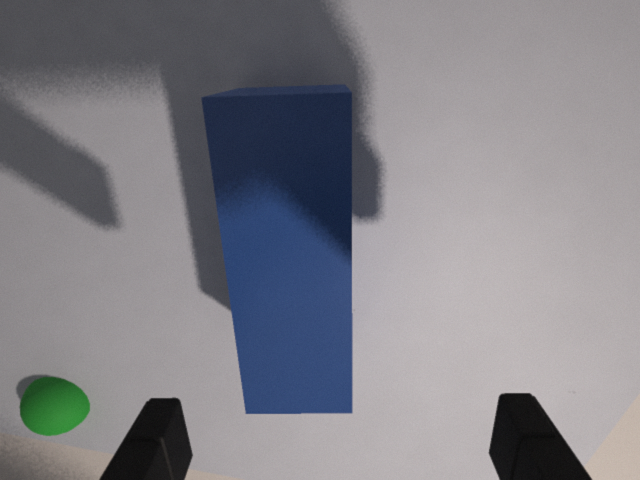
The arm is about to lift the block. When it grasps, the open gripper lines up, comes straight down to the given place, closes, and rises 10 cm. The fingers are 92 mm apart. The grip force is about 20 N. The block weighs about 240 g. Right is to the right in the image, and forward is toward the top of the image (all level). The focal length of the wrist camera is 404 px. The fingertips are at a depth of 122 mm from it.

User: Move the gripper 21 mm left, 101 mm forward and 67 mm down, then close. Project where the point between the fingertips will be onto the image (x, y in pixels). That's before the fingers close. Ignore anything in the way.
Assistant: [280, 63]

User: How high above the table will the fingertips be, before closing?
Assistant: 16 mm

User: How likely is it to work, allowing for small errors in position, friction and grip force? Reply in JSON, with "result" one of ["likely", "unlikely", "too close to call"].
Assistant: {"result": "too close to call"}
